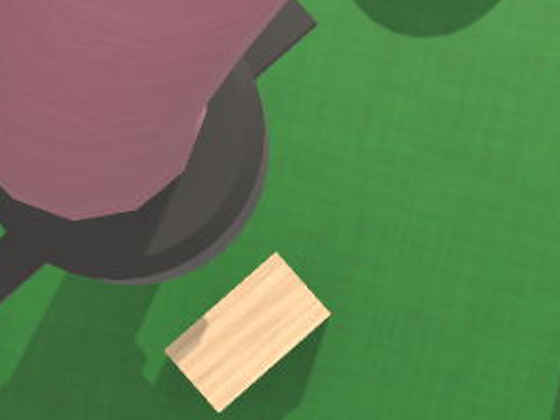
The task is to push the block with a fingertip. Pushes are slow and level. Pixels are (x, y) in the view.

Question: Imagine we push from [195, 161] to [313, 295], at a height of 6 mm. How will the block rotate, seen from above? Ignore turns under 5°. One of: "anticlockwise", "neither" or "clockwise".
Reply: clockwise
